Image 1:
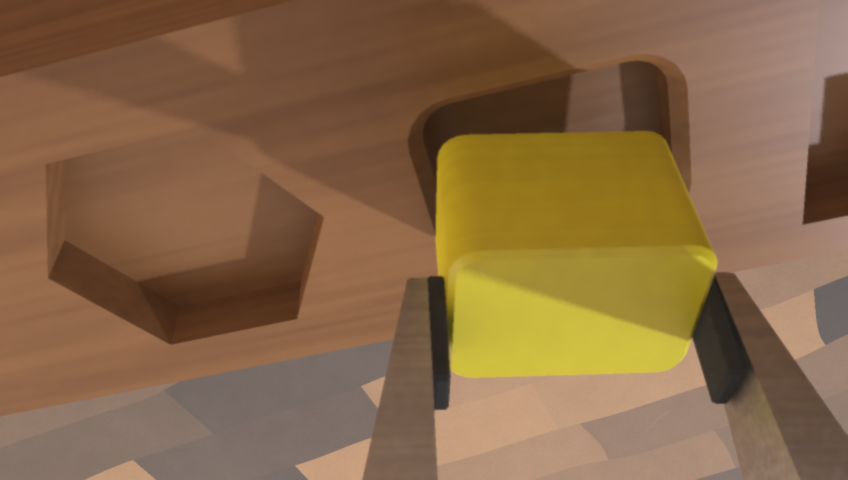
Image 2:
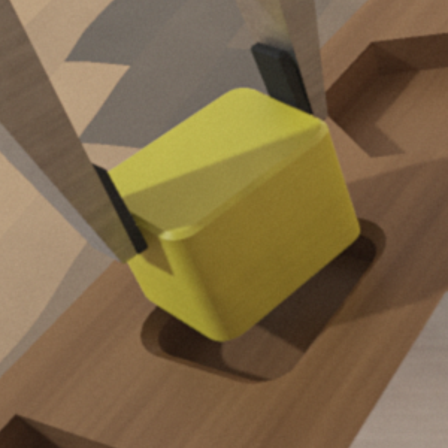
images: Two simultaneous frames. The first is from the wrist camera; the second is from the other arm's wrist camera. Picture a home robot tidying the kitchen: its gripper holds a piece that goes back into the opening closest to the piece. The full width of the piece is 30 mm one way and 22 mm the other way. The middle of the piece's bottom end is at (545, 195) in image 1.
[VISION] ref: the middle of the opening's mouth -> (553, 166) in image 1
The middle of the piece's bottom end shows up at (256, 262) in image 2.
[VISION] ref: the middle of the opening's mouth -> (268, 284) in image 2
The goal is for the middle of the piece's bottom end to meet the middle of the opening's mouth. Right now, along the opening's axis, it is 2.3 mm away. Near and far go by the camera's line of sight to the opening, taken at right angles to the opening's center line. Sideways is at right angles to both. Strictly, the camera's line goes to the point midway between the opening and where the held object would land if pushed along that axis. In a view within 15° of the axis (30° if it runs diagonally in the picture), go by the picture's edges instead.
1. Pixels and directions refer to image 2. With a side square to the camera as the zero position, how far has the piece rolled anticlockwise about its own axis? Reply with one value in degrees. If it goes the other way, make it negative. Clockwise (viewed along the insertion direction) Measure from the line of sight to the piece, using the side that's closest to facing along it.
26

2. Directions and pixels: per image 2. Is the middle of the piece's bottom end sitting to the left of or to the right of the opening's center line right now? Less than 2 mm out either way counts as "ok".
ok

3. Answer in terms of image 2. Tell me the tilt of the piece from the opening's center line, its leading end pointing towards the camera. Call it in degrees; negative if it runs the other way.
1

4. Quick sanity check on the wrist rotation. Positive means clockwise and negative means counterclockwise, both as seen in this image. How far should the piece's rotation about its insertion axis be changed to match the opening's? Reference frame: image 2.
-14°

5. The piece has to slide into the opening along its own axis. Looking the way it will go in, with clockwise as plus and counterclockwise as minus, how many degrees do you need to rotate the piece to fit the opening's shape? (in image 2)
-14°

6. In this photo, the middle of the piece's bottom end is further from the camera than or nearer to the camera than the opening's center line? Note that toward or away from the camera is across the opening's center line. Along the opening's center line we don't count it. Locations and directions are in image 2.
Further

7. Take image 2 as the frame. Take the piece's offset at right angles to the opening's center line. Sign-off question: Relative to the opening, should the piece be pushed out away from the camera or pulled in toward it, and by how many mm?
In toward the camera, 3 mm

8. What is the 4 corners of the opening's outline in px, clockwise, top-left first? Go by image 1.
(414, 120), (670, 60), (678, 208), (456, 255)

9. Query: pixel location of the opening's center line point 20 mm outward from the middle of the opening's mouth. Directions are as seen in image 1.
(579, 266)

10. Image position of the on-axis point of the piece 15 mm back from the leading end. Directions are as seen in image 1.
(564, 273)

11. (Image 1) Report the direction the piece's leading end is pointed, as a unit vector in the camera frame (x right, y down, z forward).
[-0.04, -0.68, 0.73]

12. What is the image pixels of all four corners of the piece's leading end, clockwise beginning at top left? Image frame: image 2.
(144, 293), (279, 190), (363, 233), (228, 346)

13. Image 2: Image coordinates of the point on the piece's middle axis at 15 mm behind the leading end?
(227, 193)

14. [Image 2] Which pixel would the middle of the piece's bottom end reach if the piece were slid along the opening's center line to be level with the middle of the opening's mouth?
(259, 272)

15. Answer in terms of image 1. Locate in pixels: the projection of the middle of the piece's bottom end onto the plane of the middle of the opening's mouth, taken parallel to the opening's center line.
(543, 185)
